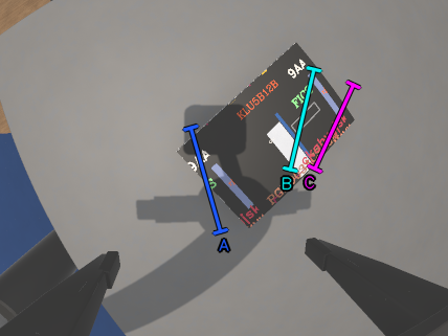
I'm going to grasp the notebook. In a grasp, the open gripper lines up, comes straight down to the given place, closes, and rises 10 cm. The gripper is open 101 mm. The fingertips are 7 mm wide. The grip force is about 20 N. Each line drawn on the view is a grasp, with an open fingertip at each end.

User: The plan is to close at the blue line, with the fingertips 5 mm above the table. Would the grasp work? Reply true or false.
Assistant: false
